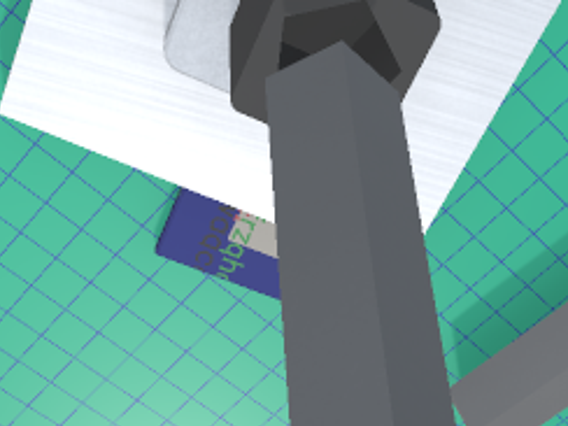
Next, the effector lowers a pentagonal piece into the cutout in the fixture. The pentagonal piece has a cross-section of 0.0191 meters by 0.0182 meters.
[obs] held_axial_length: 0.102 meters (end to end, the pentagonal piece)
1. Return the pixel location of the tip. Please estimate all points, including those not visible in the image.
(328, 101)
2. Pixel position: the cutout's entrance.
(334, 64)
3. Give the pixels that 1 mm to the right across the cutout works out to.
6.7
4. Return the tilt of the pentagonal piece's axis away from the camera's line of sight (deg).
35 degrees
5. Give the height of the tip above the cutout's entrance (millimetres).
12.7 mm
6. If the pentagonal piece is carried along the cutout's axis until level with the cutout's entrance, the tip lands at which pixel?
(322, 65)
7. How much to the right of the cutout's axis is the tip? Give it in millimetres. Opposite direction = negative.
-1.8
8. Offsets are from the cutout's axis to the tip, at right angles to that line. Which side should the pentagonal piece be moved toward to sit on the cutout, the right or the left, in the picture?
right
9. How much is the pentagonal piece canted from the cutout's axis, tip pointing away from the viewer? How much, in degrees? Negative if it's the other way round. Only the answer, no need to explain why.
-11
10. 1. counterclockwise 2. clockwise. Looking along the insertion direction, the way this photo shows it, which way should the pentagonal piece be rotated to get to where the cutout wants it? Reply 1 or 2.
2
